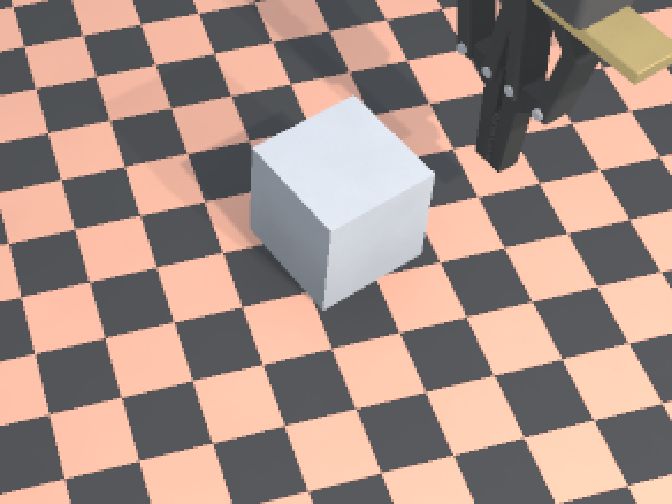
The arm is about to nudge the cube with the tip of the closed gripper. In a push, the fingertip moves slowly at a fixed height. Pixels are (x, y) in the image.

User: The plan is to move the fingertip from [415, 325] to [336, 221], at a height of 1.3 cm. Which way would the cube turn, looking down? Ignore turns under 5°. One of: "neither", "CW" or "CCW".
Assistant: neither
